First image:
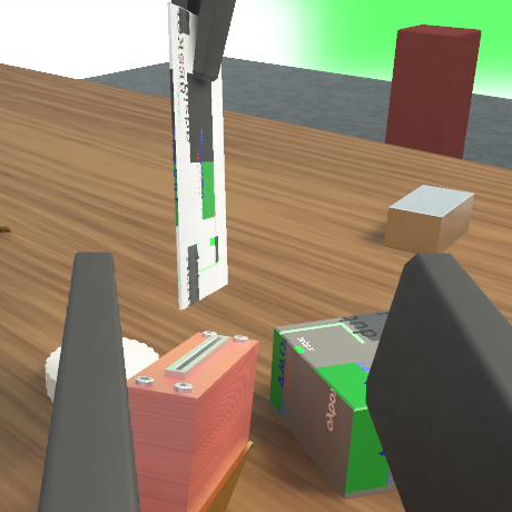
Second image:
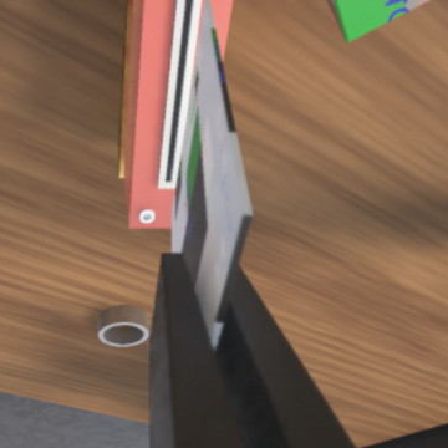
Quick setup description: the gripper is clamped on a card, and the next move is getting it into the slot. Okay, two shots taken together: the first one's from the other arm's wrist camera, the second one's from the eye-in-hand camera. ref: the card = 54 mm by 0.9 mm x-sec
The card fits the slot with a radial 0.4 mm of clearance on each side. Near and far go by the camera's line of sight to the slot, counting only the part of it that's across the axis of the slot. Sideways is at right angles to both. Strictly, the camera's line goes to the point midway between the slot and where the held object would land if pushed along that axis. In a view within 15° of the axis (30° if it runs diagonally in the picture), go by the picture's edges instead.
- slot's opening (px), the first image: (200, 351)
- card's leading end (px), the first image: (205, 296)
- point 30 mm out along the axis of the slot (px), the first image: (208, 259)
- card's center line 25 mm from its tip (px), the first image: (202, 217)
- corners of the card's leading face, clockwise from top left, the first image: (180, 309), (224, 285), (226, 285), (183, 309)
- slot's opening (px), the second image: (178, 93)
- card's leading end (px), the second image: (188, 118)
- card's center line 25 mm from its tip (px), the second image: (189, 165)
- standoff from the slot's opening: 18.1 mm
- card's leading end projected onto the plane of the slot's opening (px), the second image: (178, 92)
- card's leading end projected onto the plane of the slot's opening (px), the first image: (200, 351)
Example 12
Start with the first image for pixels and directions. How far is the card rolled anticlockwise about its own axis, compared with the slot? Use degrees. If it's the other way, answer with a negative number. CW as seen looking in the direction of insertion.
-1
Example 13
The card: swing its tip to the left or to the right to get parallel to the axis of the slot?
left
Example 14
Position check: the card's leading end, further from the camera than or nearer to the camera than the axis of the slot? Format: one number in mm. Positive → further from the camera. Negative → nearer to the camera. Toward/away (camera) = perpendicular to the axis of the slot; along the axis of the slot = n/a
0.3
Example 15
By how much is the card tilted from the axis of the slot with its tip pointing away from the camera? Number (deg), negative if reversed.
-1
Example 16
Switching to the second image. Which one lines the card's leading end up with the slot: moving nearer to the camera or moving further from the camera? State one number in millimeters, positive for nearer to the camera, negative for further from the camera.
-0.3
